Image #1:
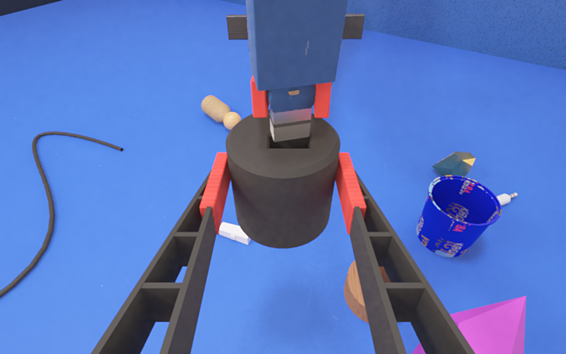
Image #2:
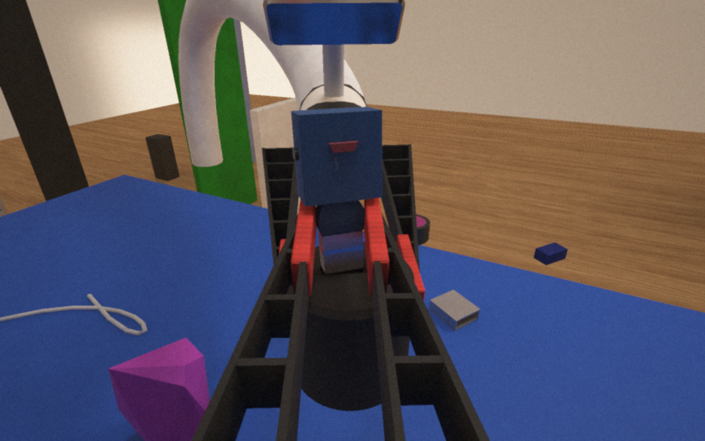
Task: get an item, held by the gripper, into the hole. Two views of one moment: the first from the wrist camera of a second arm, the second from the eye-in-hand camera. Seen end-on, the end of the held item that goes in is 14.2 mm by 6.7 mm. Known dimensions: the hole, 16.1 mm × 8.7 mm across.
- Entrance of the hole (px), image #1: (289, 140)
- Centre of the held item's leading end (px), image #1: (289, 134)
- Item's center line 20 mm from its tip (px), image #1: (291, 90)
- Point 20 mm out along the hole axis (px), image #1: (290, 94)
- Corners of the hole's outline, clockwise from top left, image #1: (269, 134), (309, 134), (310, 147), (268, 147)
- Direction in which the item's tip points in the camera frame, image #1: [-0.01, 0.64, 0.77]
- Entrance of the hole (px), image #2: (341, 265)
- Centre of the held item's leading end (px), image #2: (342, 266)
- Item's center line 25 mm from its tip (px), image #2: (339, 200)
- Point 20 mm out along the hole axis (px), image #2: (340, 216)
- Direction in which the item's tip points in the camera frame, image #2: [0.03, 0.93, 0.36]
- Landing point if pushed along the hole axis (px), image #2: (342, 269)
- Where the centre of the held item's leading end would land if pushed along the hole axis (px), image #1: (289, 136)
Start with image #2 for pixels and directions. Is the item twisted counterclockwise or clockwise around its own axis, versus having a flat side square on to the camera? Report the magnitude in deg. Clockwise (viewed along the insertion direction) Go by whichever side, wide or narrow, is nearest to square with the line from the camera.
14° counterclockwise
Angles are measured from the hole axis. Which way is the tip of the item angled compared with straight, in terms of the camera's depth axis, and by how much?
Toward the camera, 7°
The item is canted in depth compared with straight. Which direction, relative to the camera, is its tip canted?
Toward the camera
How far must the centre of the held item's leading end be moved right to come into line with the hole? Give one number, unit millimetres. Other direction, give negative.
0
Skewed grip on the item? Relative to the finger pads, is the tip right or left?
Right
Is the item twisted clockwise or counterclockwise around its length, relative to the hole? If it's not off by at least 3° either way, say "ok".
Counterclockwise
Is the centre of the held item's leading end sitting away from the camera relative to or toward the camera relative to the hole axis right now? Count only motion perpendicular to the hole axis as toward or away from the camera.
Toward
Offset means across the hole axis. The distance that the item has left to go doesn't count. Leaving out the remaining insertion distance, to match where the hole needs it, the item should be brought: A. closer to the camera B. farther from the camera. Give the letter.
B
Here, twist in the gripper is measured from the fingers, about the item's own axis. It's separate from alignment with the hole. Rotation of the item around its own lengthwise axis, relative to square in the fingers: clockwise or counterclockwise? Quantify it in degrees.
15° counterclockwise
